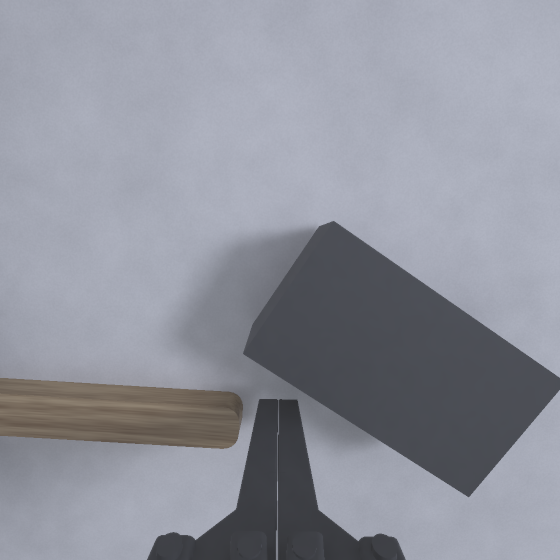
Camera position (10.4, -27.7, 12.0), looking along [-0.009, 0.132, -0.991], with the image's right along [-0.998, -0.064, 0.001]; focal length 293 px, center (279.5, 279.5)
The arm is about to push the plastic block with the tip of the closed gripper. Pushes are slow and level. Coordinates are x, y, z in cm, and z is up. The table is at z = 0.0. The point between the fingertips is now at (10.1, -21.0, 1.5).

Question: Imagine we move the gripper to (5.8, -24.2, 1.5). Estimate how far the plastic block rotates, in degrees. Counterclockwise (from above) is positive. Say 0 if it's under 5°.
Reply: 0

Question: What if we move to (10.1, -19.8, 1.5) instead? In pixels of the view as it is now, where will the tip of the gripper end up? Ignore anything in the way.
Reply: (276, 446)
